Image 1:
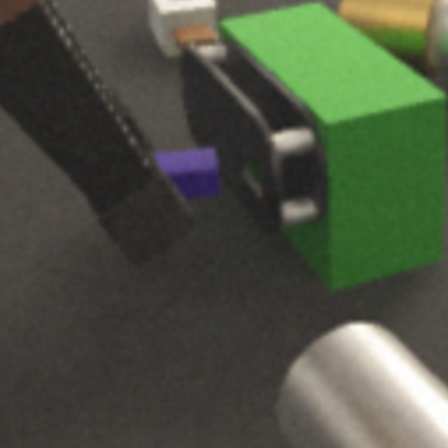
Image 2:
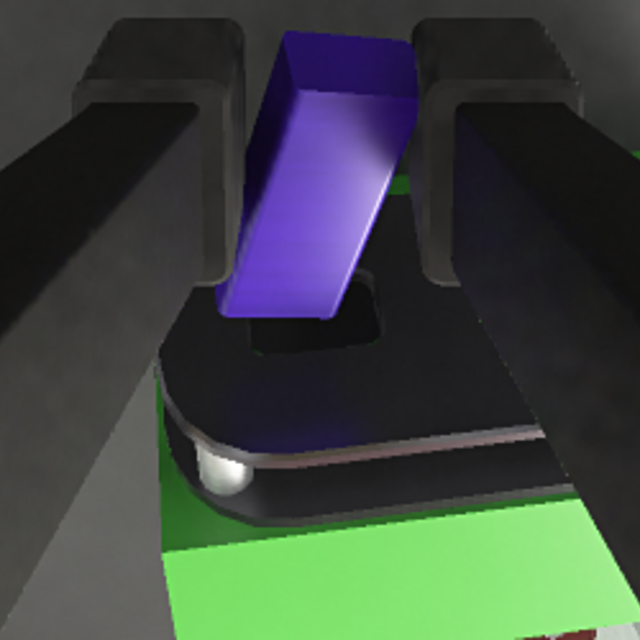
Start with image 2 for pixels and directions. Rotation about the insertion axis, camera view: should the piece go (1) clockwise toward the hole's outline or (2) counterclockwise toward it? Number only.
1
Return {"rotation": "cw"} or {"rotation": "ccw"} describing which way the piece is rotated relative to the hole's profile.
{"rotation": "ccw"}
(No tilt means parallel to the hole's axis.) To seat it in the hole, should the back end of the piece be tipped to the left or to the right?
left
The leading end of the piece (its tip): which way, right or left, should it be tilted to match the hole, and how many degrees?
Right, 15.0°
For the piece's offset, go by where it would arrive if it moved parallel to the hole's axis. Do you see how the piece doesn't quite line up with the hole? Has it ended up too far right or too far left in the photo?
It's ended up too far left.
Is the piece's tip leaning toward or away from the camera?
It's leaning toward the camera.
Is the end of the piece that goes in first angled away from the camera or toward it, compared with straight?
toward
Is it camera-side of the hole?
Yes.
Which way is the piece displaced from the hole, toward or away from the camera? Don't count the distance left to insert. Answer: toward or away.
toward
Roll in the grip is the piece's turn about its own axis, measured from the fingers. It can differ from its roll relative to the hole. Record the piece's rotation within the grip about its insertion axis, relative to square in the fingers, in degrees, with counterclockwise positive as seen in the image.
+10.6°
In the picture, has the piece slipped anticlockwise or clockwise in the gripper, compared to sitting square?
anticlockwise
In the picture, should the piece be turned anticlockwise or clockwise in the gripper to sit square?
clockwise
